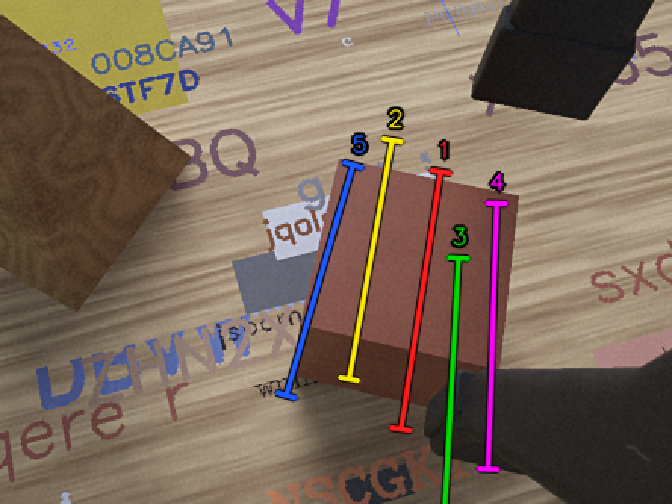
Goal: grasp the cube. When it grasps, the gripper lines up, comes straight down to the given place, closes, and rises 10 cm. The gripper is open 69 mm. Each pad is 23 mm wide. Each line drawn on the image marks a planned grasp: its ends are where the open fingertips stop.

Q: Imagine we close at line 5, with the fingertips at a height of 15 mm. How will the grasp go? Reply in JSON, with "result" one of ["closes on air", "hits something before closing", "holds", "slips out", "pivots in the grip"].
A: {"result": "holds"}
